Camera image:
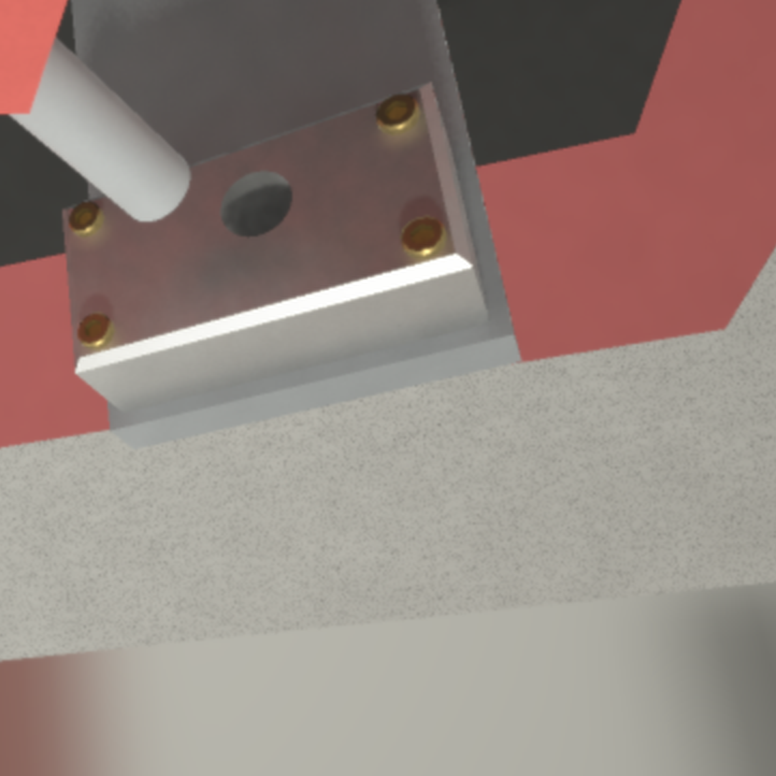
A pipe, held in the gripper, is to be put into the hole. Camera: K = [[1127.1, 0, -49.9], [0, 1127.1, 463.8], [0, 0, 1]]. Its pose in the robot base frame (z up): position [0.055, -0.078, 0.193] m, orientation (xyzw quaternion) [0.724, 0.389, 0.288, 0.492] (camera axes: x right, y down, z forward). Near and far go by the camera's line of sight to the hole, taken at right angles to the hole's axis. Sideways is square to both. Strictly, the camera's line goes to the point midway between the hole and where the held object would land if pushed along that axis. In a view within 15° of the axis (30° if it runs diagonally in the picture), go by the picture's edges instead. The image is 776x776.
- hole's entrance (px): (255, 203)
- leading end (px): (157, 187)
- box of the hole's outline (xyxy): [220, 171, 292, 236]
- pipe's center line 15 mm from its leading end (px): (102, 138)
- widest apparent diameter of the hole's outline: 77 px
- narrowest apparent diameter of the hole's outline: 60 px
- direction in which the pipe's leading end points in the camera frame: [0.66, 0.30, 0.69]
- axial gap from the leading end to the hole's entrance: 19.7 mm
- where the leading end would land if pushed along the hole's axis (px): (200, 244)
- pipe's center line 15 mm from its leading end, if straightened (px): (119, 136)
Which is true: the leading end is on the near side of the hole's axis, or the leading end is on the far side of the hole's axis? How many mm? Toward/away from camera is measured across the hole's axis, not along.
0.3 mm to the near side
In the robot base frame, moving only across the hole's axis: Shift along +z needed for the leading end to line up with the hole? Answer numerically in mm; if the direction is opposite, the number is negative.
-4.3
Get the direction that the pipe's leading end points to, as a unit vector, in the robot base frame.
[0.99, 0.15, 0.06]
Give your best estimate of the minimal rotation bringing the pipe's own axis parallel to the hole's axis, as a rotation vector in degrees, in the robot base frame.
[0, 3, -10]
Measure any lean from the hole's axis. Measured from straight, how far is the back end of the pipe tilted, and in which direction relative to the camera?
7°, away from the camera
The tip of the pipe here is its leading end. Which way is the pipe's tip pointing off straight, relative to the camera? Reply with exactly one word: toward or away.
toward
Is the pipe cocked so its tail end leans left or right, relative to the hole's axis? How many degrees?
8 deg left
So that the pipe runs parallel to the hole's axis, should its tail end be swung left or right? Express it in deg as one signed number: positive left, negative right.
-8
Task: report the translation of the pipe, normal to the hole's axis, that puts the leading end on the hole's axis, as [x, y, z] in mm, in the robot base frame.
[0.2, 10.0, -4.3]
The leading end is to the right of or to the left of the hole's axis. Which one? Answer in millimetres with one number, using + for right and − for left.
-10.9
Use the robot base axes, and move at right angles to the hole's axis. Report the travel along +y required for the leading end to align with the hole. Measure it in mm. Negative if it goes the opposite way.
10.0
